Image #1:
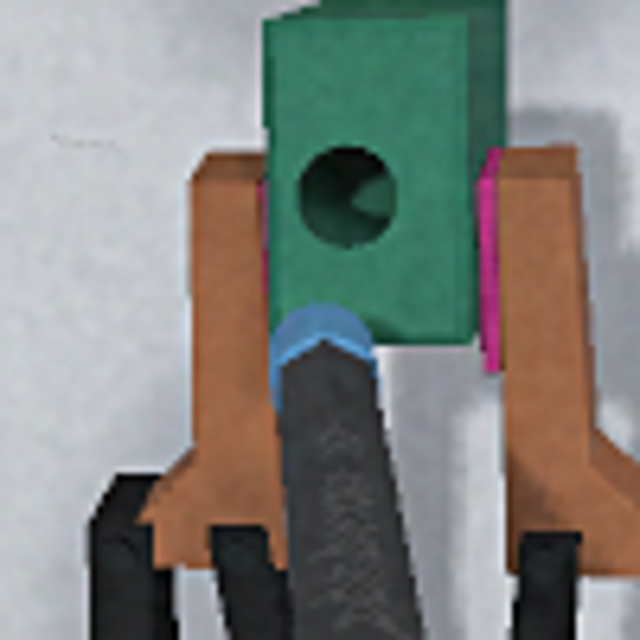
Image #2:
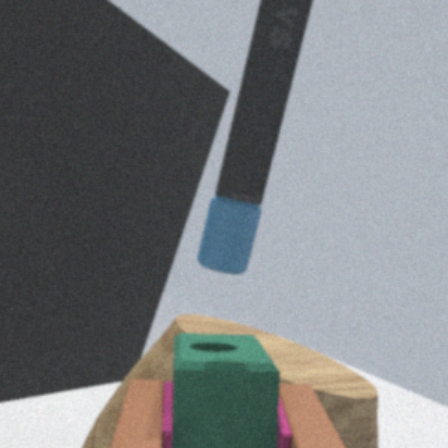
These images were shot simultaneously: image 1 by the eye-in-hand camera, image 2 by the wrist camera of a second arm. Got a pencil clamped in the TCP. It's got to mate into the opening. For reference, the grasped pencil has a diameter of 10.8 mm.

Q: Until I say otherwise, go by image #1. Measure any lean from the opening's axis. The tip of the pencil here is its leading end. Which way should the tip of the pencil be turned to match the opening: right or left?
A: Right
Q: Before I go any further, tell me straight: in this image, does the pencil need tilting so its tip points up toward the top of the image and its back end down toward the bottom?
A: No
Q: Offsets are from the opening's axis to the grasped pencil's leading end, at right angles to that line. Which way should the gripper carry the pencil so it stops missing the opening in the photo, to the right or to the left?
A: It should carry it to the left.
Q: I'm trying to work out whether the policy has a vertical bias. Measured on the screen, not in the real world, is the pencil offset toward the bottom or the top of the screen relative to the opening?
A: Bottom
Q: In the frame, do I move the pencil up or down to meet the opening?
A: up
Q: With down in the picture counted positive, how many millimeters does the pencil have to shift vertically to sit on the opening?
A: -13.6 mm
